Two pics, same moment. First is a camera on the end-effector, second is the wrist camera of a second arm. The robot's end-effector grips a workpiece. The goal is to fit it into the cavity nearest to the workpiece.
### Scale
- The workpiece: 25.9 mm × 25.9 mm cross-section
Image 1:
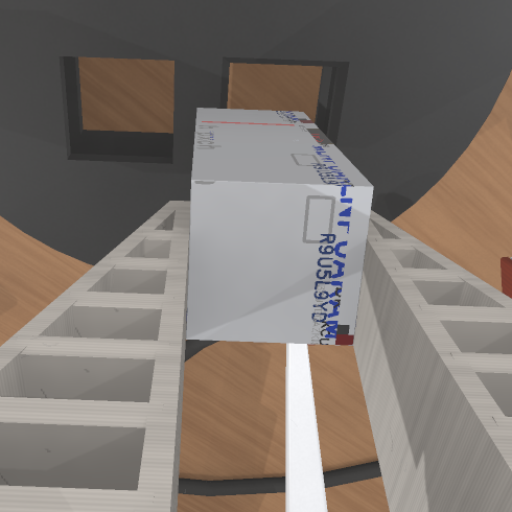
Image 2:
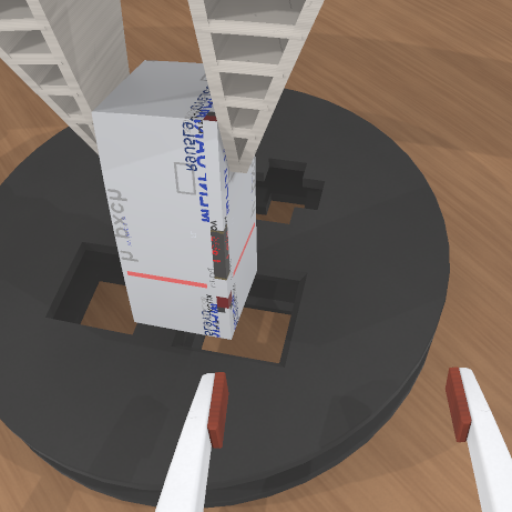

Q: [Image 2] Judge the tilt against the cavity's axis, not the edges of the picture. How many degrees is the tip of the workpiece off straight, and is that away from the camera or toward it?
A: 10°, toward the camera

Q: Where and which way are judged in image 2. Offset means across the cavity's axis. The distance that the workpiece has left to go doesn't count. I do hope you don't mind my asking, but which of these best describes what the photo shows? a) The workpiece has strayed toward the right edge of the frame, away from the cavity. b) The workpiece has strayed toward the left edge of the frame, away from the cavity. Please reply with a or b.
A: b

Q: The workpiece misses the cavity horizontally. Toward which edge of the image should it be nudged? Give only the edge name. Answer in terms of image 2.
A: right

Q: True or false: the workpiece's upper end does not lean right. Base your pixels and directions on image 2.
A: false

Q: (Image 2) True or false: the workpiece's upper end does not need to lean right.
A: true

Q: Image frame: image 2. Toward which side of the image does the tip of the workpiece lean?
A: Left

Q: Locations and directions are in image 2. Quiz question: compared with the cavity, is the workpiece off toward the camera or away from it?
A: Toward it

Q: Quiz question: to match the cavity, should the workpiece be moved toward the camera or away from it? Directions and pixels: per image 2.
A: Away from it
